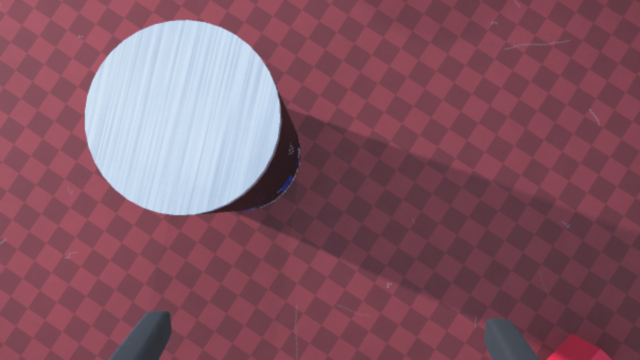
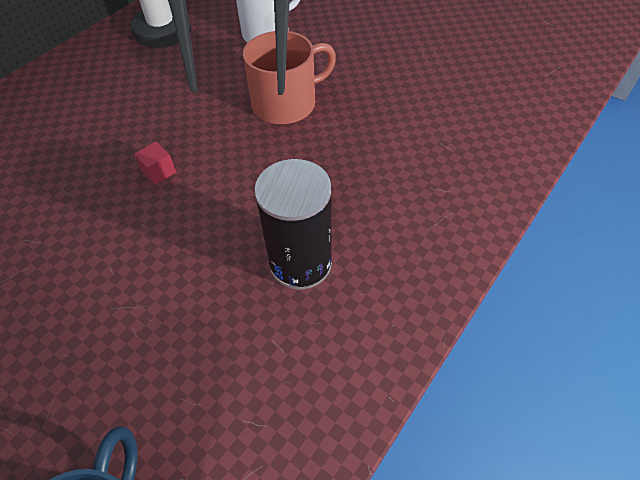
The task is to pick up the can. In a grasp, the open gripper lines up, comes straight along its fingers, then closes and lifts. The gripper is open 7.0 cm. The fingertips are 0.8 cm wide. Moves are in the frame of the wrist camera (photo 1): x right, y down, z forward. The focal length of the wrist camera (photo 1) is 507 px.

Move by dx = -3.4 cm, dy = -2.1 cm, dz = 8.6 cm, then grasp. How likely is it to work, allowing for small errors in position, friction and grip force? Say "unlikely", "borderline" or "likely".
unlikely

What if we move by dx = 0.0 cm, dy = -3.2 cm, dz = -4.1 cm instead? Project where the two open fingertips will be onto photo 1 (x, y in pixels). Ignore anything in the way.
(86, 178) and (579, 187)

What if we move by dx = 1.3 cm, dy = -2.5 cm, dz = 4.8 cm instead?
(256, 203) and (476, 207)

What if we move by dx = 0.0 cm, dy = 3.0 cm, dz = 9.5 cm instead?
(238, 331) and (409, 335)

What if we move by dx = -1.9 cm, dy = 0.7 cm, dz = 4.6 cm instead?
(153, 302) and (376, 307)

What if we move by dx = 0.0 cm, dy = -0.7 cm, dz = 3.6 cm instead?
(207, 265) and (444, 270)

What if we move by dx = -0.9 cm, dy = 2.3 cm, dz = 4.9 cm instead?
(188, 351) and (407, 357)
